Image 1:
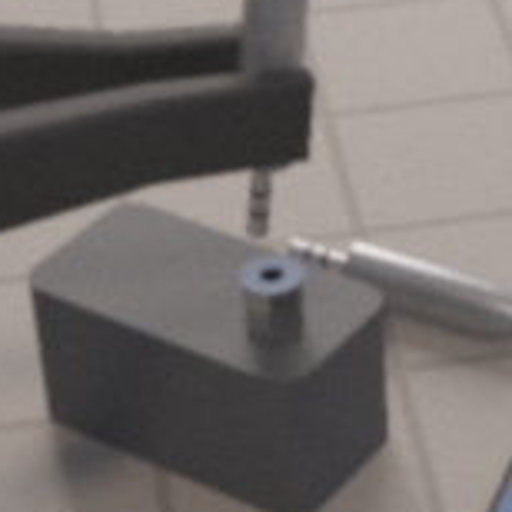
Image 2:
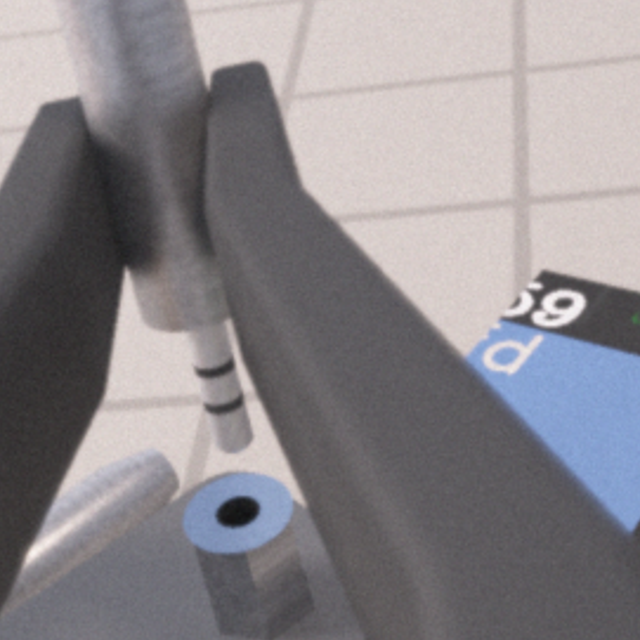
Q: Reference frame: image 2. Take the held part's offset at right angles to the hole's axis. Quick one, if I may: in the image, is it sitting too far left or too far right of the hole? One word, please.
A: right
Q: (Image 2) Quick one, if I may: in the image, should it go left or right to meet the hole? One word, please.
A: left
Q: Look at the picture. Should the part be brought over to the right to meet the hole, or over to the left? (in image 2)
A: left
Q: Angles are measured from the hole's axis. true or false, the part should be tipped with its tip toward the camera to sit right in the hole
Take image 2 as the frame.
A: false
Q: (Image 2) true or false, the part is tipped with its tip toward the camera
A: true
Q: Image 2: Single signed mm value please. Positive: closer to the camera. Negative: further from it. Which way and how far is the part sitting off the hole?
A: 2.5
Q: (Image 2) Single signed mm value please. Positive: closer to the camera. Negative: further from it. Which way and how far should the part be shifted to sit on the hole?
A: -2.5
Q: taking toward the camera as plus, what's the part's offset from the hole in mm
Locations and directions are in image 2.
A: +2.5 mm
